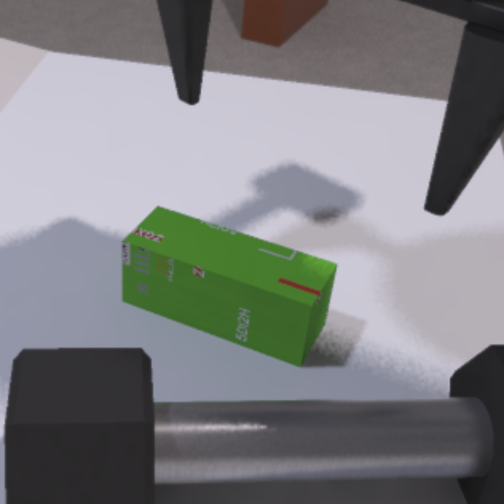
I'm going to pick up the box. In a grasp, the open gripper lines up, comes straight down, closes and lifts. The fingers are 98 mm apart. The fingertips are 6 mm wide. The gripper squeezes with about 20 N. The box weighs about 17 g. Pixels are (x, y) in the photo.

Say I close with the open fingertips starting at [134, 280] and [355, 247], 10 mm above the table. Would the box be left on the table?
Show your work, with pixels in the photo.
Way in: a finger hits the box at [122, 241].
Answer: Yes.
